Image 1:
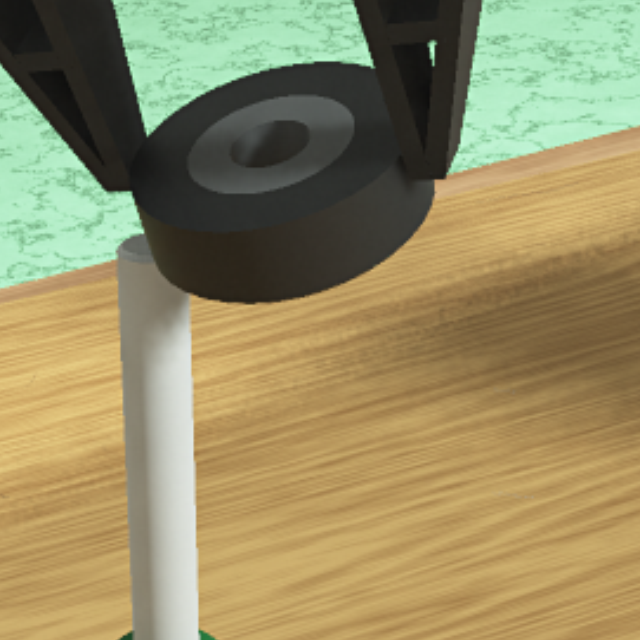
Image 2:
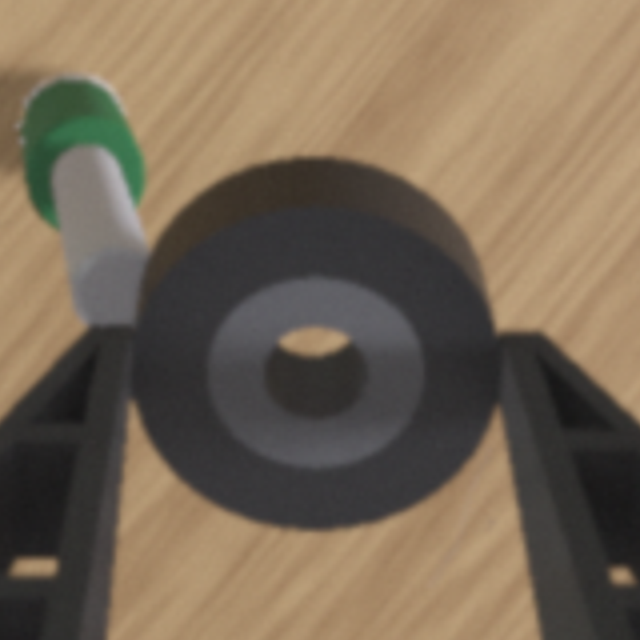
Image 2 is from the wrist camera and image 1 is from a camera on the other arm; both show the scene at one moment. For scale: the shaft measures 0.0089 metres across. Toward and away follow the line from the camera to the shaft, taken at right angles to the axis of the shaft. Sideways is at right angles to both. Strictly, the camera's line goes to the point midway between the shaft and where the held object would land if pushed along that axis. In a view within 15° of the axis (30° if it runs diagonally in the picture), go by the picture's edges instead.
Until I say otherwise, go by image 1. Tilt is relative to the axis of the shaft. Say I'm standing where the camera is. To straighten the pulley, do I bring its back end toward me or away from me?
Away
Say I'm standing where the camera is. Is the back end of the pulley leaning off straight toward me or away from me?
Toward
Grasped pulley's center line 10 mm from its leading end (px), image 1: (271, 150)
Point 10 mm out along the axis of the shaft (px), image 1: (149, 167)
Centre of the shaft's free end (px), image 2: (116, 293)
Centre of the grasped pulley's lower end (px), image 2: (312, 311)
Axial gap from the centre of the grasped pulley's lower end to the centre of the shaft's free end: 5.6 mm
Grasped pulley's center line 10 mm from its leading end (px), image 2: (315, 368)
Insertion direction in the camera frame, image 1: [0.10, 0.89, 0.45]
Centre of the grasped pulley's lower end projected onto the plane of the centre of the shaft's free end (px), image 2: (302, 296)
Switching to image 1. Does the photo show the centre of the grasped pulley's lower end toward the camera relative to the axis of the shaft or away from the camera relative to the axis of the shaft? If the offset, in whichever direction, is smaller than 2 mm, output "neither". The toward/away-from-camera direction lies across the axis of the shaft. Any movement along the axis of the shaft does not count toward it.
Toward
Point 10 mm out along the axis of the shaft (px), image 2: (124, 320)
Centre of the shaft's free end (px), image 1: (151, 243)
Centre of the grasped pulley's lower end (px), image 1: (291, 219)
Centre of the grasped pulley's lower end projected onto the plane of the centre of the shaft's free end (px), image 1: (292, 263)
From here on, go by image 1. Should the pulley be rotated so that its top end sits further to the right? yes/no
yes
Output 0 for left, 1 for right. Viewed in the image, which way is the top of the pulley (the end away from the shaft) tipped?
0
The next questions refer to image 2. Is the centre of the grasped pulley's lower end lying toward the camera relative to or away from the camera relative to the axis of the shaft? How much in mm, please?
Away, 8.4 mm
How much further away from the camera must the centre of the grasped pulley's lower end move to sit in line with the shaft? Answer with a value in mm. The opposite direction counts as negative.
-8.4
